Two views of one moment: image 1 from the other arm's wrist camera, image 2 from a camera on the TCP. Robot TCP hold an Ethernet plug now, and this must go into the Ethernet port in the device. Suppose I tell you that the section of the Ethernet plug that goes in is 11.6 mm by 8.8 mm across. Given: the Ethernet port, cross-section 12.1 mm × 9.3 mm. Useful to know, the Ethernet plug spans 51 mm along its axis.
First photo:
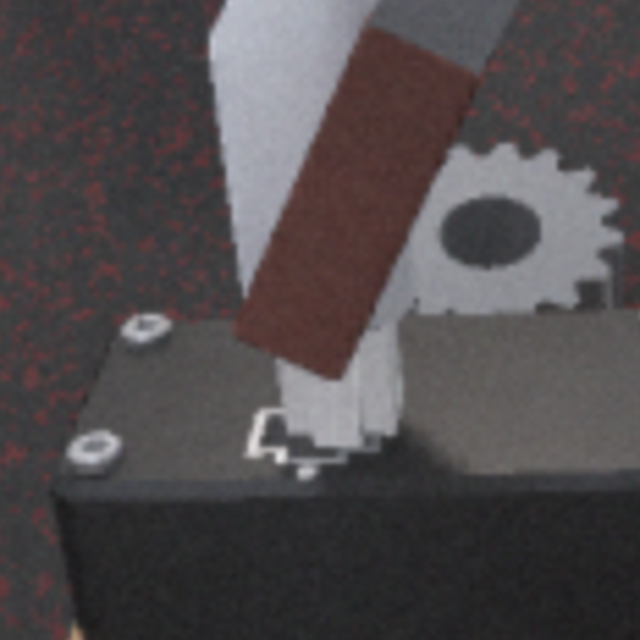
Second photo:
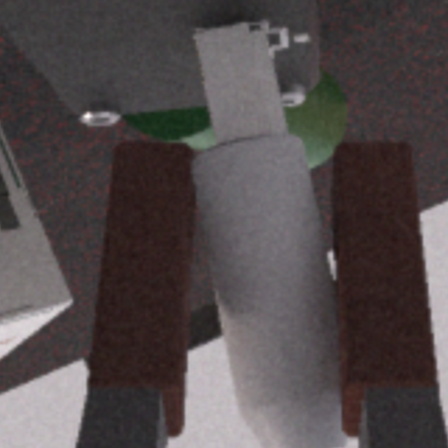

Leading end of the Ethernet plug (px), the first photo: (345, 416)
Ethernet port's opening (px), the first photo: (317, 431)
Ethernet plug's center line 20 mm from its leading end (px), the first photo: (327, 258)
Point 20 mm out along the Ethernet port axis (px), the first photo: (298, 261)
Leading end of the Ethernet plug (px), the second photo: (222, 42)
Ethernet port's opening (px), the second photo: (236, 43)
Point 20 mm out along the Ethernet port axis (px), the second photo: (248, 194)
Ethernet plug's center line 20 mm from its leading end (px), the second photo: (254, 193)
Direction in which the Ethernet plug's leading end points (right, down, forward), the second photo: [-0.20, -0.94, 0.28]
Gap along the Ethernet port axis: 0.8 mm
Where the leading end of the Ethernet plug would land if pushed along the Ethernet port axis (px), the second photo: (222, 36)
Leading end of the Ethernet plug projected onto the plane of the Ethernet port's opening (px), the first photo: (346, 423)

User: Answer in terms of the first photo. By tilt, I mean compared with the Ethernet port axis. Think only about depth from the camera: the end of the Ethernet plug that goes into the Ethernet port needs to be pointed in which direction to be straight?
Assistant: Toward the camera

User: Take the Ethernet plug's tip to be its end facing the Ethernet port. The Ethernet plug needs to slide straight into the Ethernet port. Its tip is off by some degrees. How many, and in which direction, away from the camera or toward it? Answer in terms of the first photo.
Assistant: 6.8 degrees, away from the camera.

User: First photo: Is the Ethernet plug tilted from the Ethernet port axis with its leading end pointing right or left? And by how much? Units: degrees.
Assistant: Right, 0.9°

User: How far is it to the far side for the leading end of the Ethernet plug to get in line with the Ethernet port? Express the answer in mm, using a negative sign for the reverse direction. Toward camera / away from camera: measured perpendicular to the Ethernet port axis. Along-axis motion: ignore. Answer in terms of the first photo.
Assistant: -1.0

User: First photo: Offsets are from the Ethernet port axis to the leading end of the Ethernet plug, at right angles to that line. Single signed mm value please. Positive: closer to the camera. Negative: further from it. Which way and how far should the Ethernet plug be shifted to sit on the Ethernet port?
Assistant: 1.0

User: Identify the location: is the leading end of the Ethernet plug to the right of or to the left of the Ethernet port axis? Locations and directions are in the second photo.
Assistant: Left

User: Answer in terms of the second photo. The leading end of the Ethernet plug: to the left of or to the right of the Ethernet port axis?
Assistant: Left
